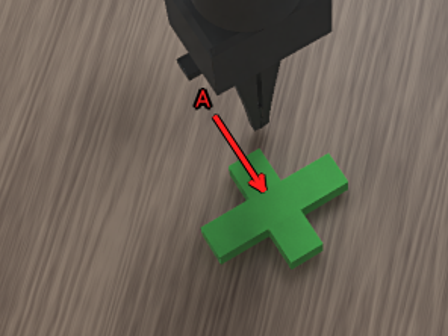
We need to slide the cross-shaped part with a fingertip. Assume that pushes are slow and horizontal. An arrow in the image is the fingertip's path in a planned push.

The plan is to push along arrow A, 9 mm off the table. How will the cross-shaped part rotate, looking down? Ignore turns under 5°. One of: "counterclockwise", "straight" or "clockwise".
straight
